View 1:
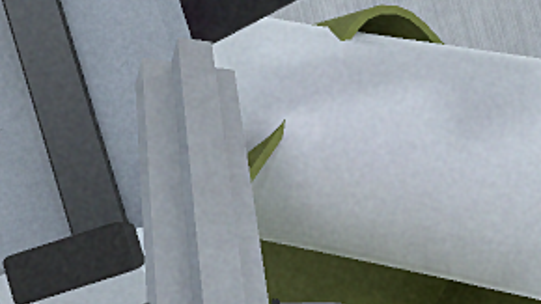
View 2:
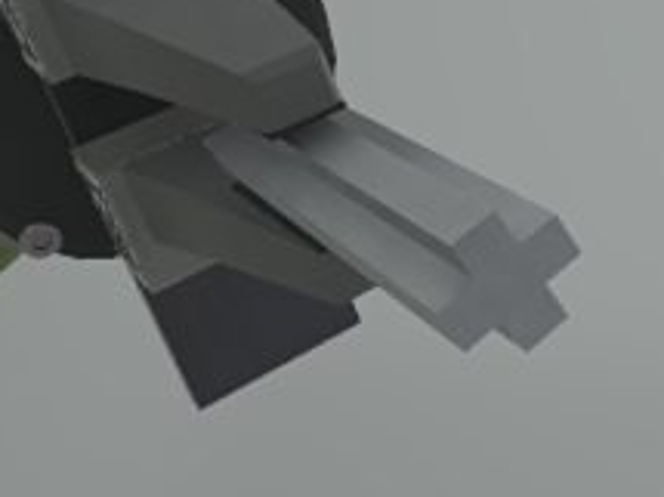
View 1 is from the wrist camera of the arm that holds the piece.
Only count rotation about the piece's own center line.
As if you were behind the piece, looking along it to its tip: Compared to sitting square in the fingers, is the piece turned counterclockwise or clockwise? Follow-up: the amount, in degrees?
12° clockwise
